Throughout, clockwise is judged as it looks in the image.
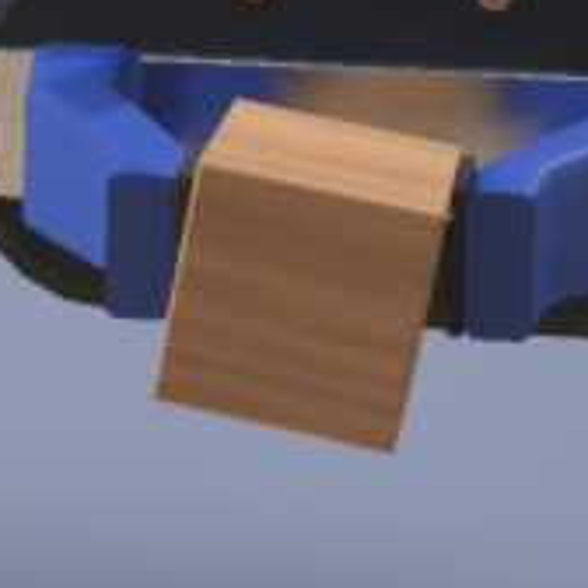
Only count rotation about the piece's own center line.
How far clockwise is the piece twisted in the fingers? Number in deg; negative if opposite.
10
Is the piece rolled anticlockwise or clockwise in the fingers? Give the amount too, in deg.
Clockwise, 10°
